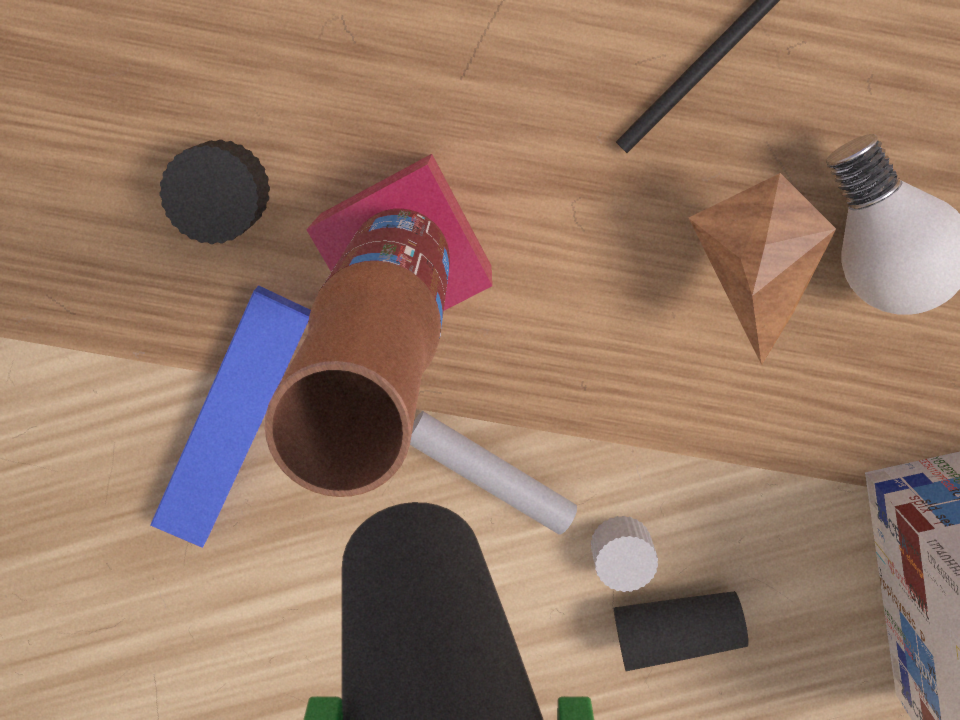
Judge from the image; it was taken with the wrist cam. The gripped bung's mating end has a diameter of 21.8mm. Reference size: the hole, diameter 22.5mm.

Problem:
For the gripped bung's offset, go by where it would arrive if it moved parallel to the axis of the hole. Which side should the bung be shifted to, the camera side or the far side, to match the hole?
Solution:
The camera side, 3.9 mm.

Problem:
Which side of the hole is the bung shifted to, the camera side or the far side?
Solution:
The far side, 3.9 mm.

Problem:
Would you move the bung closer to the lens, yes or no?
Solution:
Yes

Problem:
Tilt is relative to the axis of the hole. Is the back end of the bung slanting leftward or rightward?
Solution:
It slants rightward.

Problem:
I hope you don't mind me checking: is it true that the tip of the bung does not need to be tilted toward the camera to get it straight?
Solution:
Yes

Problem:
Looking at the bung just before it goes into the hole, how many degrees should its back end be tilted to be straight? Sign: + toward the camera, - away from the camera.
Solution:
+2°

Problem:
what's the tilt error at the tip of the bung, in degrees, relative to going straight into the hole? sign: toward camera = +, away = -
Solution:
+2°

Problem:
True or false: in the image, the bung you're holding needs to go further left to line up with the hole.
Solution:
True
